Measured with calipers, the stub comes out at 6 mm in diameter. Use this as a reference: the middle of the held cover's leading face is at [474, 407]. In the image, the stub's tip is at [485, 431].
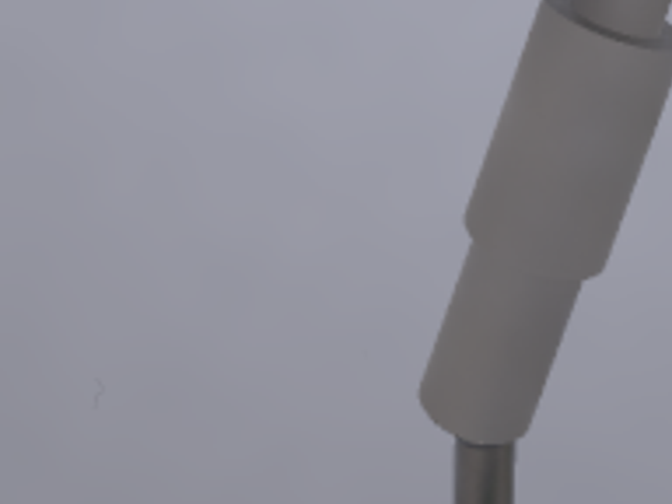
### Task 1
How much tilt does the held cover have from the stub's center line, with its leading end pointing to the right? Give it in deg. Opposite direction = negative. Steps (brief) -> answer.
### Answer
Leading end at [474, 407]
30 mm back along its center line: [576, 124]
If it were straight, that would be at [482, 106]
The difference has a component of 94.6 px to the right
At about 10.57 px/mm, that's 94.6 / 10.57 = 8.9 mm
Its tail end leans asin(8.9 / 30) = 17° that way, so its leading end points to the left
=> -17

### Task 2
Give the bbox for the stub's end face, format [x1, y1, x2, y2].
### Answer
[454, 413, 516, 449]

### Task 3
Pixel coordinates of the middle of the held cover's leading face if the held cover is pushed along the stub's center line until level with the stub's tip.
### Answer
[473, 434]

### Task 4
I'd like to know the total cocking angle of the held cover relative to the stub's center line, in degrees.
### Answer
18 deg
